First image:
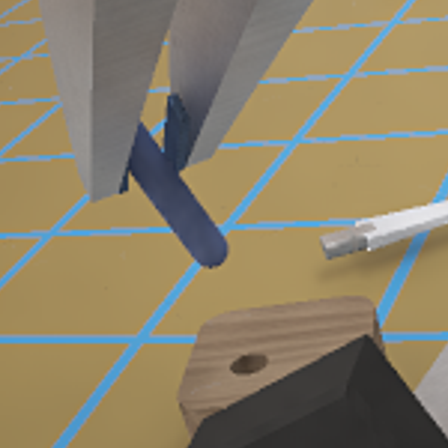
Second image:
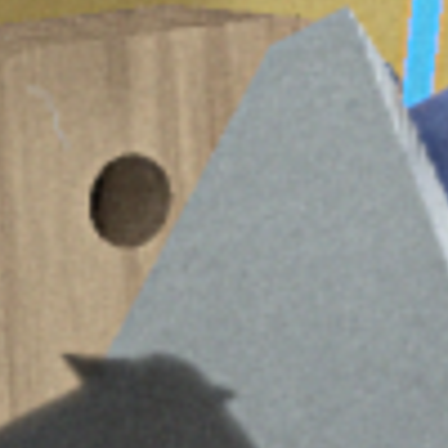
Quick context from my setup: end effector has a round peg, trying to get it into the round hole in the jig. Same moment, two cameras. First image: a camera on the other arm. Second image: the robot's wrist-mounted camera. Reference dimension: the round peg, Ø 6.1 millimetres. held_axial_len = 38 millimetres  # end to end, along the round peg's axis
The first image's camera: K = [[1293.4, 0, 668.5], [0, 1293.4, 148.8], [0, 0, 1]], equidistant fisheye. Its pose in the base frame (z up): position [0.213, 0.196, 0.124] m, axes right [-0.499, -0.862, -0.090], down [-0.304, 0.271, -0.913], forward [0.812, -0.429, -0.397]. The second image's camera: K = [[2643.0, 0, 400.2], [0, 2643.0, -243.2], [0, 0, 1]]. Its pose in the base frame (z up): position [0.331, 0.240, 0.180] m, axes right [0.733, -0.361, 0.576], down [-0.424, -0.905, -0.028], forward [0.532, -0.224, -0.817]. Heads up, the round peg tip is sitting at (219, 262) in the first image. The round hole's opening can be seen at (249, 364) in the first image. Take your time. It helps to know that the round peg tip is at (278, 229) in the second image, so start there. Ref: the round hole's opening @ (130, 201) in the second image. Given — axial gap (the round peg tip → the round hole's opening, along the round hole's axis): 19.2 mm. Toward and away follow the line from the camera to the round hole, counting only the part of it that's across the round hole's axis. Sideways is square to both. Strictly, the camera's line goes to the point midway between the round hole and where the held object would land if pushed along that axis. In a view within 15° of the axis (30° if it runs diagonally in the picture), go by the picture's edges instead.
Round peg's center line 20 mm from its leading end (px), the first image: (151, 168)
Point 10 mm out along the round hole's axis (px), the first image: (235, 312)
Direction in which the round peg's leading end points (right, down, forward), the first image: [0.35, 0.75, 0.56]
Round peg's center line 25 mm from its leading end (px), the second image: (429, 157)
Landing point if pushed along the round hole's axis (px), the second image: (130, 196)
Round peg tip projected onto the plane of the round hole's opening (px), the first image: (247, 364)
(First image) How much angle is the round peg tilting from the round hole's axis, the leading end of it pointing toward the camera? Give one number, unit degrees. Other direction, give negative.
-5
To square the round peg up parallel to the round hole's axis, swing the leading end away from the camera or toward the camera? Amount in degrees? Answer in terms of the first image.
Toward, 5°
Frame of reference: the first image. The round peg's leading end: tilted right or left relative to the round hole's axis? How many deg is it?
Right, 20°
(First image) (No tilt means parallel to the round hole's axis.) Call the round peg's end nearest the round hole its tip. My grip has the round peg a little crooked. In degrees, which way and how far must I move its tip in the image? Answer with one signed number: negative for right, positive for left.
20°
